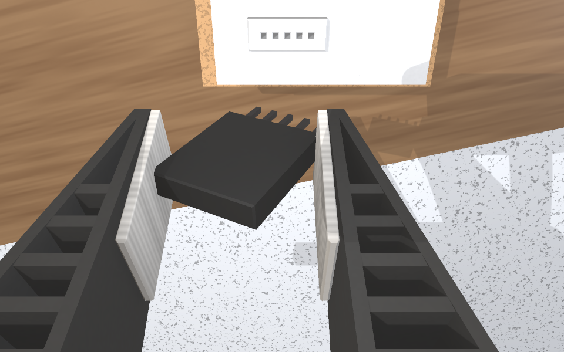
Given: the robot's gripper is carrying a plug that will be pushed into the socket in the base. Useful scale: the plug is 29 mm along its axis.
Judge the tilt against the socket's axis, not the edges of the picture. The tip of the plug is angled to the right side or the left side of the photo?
It is angled to the right side.
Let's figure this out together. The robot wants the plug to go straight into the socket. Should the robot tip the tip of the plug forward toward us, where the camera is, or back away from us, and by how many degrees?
Back away from us, 2 degrees.
